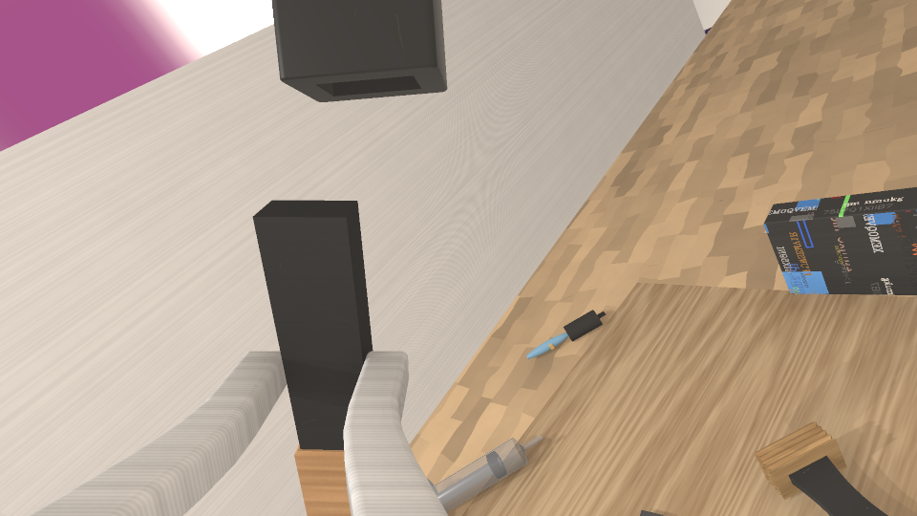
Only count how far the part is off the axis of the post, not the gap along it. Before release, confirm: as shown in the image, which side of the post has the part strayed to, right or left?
Right
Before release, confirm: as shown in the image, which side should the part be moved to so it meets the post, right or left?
Left
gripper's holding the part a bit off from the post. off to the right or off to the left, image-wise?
to the right
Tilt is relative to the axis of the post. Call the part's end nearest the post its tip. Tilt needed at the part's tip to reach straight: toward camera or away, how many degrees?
Away, 19°
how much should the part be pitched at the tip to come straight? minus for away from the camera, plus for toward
-19°
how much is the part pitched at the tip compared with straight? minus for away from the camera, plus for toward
+19°
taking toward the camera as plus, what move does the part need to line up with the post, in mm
+9 mm
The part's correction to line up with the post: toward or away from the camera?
Toward
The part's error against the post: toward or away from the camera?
Away
